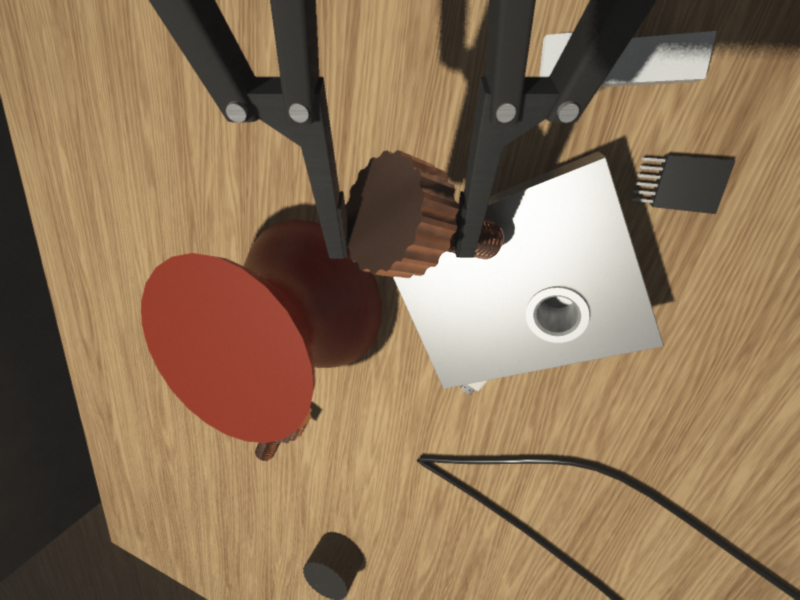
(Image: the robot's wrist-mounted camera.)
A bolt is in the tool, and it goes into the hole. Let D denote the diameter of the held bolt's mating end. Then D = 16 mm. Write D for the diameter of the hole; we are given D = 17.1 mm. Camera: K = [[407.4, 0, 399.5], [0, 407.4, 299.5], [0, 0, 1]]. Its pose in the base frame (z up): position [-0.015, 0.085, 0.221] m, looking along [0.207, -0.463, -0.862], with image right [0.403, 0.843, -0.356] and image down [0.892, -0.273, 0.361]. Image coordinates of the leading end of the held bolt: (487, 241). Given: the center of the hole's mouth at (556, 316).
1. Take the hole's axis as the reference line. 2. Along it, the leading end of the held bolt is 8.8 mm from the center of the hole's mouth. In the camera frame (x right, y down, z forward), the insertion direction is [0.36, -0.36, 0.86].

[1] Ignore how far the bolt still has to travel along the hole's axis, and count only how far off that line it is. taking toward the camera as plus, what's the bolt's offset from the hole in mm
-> +27.3 mm
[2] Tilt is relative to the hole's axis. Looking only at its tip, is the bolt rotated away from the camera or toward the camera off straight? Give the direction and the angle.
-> Away from the camera, 16°
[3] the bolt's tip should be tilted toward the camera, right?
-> yes
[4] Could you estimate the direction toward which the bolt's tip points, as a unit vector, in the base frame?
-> [0.48, 0.28, -0.83]
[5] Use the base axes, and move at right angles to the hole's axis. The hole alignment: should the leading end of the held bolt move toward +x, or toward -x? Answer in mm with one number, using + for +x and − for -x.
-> 42.5
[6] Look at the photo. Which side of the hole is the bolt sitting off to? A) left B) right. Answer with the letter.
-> A
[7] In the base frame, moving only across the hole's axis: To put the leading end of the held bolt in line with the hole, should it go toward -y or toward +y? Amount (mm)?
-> +y, 13.9 mm
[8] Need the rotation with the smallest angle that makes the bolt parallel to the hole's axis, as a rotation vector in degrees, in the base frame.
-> [-17, 29, 0]
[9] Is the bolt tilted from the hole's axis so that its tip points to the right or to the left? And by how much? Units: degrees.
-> Right, 30°
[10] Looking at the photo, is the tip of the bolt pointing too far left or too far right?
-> It's pointing too far right.
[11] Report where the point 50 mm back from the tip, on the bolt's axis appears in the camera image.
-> (398, 217)
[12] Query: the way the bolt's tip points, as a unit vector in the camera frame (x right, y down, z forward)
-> [0.73, 0.06, 0.68]
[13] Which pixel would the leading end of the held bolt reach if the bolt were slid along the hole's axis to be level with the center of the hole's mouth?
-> (491, 236)
